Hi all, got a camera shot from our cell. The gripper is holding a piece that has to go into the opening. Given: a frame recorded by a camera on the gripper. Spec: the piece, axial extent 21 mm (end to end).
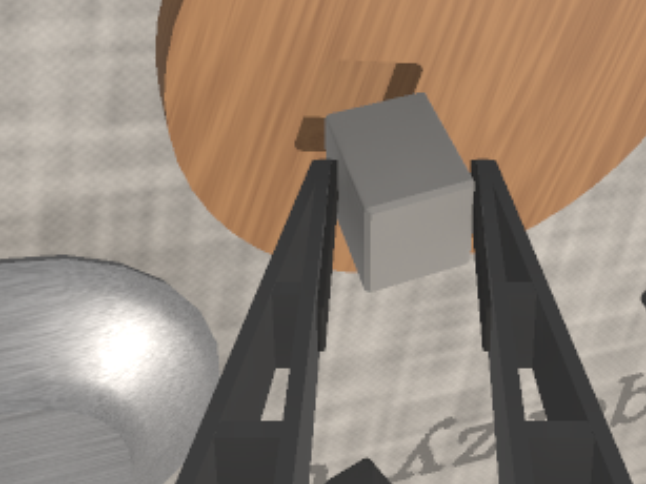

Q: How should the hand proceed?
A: Roll the piece 18.2 degrees clockwise, as seen from its rear end. Then slide it straight in.
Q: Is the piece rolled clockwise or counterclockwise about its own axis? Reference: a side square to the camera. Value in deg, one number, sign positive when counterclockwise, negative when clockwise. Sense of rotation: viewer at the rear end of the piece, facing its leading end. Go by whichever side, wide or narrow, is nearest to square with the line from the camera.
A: -18.9
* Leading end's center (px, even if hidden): (374, 140)
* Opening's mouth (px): (359, 107)
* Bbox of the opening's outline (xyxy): [291, 58, 425, 151]
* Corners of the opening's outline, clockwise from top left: (323, 58), (425, 64), (391, 151), (291, 150)
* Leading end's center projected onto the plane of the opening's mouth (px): (359, 107)
